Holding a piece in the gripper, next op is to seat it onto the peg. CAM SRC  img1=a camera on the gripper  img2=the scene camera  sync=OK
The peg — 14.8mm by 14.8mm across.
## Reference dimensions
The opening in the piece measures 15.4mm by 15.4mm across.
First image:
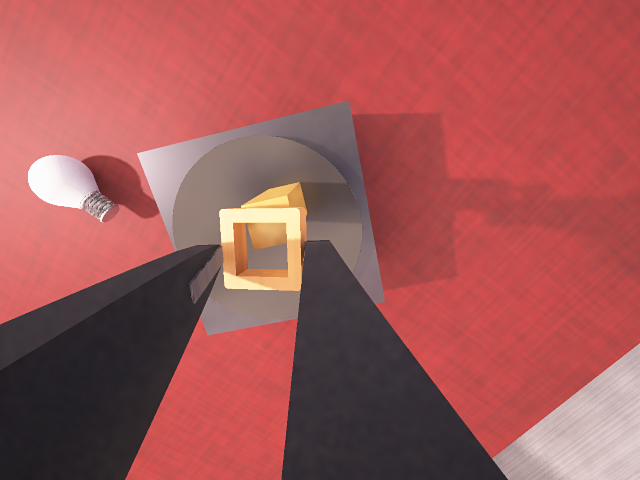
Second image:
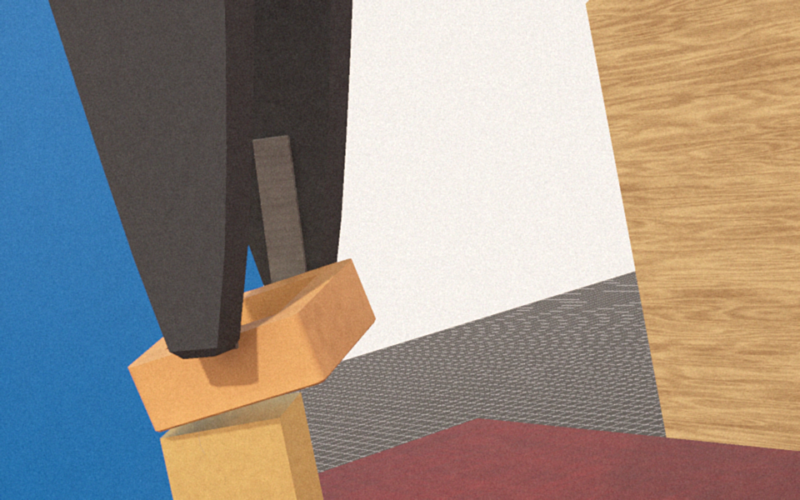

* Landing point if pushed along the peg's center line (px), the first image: (272, 241)

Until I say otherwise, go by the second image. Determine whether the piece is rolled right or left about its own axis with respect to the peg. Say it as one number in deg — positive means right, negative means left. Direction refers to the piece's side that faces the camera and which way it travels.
-11

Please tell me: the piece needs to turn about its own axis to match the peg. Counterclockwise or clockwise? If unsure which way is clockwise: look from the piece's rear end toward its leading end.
Counterclockwise

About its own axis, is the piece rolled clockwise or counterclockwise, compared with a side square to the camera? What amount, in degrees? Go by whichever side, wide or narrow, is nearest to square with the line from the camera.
Clockwise, 26 degrees
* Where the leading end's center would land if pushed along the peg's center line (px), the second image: (276, 407)
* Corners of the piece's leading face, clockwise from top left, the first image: (233, 208), (306, 206), (307, 282), (237, 280)
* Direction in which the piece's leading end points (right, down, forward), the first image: [0.15, -0.15, 0.98]

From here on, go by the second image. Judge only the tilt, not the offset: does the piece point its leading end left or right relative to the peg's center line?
Right

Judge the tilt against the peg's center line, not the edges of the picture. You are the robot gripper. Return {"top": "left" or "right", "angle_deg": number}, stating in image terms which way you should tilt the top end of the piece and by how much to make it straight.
{"top": "right", "angle_deg": 11}
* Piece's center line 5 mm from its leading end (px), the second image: (254, 338)
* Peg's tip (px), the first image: (270, 223)
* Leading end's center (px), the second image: (269, 375)
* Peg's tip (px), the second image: (232, 414)

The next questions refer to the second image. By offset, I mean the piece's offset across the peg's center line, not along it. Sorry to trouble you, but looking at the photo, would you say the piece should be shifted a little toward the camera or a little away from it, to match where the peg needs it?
away

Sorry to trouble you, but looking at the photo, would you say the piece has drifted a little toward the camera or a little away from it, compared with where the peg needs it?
toward
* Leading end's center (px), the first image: (270, 245)
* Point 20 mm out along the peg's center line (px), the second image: (198, 256)
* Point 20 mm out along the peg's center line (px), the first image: (255, 241)

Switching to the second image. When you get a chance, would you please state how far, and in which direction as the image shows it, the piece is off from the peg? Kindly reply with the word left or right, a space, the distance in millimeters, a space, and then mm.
right 5.4 mm
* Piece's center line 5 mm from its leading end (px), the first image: (264, 247)

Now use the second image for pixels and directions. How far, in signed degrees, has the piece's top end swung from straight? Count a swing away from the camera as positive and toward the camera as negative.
-3°

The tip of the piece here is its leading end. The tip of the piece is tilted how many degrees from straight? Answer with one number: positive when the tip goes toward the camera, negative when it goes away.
-3°

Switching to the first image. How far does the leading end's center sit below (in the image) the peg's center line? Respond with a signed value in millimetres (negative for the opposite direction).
5.8

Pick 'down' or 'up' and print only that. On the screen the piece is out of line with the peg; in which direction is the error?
down
